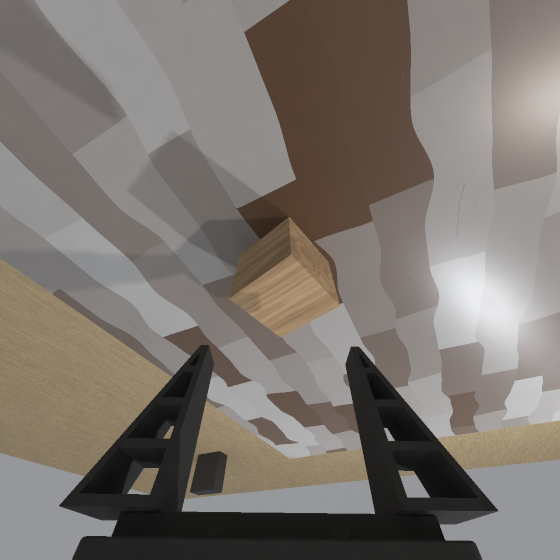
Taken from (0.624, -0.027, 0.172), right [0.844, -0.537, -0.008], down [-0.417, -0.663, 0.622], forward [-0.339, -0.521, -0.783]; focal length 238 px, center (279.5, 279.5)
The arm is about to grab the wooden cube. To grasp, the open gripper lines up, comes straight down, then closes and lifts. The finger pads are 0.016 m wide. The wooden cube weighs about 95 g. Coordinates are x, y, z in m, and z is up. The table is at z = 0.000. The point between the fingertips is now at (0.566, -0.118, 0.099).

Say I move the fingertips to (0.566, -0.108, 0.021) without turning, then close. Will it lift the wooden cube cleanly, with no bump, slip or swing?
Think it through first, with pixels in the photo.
Open fingertips: (227, 259) and (321, 260)
Their height above the table: 0.021 m
Way in: a finger hits the wooden cube at (331, 296).
Answer: No
